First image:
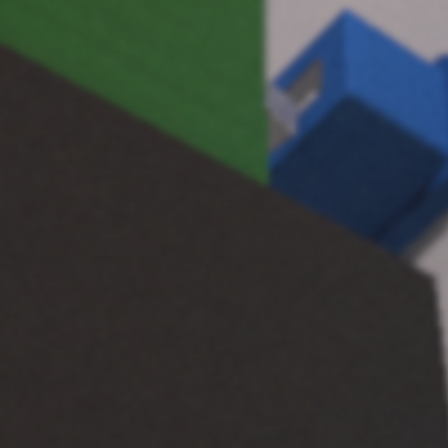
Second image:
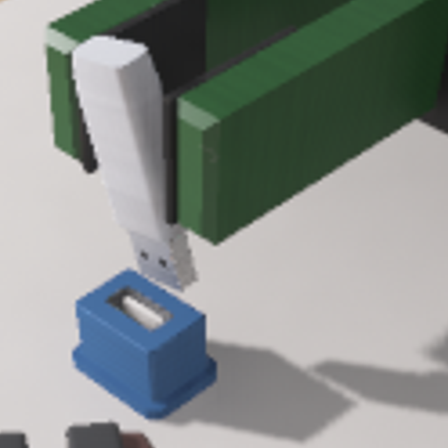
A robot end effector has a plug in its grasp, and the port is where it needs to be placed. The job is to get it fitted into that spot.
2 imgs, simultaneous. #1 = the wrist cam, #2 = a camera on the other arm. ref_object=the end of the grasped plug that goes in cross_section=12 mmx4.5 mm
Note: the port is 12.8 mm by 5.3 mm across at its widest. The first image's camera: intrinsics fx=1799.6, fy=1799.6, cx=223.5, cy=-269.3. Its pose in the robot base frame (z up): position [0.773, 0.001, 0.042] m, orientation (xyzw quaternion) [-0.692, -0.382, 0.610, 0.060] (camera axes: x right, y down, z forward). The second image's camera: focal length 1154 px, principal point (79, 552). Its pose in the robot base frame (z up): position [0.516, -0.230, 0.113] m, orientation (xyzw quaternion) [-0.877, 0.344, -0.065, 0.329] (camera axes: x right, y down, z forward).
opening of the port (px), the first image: (280, 114)
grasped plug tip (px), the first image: (254, 152)
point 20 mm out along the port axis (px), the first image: (123, 15)
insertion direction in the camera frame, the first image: [0.80, 0.55, 0.25]
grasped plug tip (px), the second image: (168, 277)
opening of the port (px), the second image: (138, 307)
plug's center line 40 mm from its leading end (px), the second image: (116, 80)
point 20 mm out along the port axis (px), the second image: (130, 219)
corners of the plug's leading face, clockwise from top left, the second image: (140, 274), (156, 262), (198, 280), (181, 293)
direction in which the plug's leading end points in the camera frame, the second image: [0.27, 0.65, 0.71]
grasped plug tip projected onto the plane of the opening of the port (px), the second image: (169, 289)
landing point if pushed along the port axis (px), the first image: (277, 166)
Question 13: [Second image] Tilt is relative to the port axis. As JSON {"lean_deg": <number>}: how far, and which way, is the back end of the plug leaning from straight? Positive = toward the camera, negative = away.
{"lean_deg": -4}
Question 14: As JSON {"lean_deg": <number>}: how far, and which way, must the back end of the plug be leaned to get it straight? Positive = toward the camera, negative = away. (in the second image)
{"lean_deg": 4}
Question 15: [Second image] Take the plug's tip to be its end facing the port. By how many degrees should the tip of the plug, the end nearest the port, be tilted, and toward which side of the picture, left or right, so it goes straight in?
9° to the left
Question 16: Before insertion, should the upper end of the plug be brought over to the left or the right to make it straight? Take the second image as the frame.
right
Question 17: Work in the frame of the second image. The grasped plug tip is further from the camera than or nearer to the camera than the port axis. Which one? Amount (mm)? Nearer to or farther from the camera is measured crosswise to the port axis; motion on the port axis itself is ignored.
further, 5 mm
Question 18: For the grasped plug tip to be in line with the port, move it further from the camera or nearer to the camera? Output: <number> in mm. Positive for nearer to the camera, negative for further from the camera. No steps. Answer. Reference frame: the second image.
5
